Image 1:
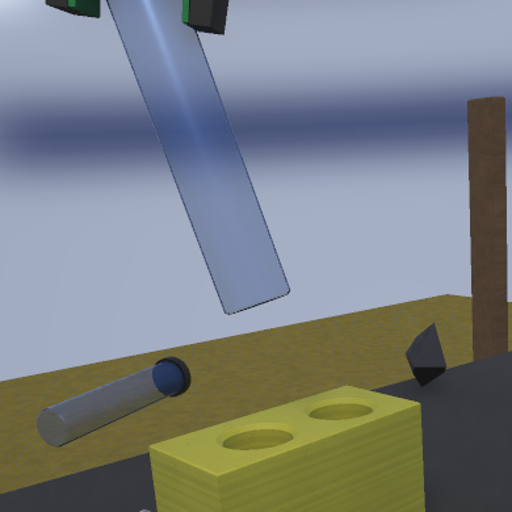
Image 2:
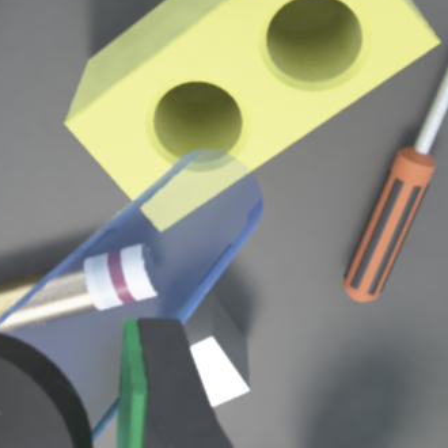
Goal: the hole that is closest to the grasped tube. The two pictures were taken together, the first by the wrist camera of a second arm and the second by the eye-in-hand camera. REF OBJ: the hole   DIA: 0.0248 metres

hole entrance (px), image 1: (257, 435)
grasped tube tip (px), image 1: (258, 304)
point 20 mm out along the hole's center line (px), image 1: (252, 380)
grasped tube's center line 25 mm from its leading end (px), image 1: (232, 233)
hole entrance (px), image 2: (197, 124)
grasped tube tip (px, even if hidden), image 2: (214, 196)
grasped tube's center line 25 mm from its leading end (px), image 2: (181, 230)
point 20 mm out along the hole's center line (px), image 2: (196, 152)
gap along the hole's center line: 46 mm
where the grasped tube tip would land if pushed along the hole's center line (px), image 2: (214, 125)
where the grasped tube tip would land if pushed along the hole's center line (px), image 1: (270, 434)
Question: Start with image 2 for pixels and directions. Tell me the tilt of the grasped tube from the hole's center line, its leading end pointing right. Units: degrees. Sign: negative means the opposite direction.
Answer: 16
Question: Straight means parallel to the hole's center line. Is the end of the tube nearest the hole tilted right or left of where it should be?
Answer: right
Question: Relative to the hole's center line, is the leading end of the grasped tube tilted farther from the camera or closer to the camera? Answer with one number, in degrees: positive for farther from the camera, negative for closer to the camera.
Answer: 6
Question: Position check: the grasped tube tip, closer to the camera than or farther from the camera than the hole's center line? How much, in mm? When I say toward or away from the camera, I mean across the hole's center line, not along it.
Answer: 0 mm
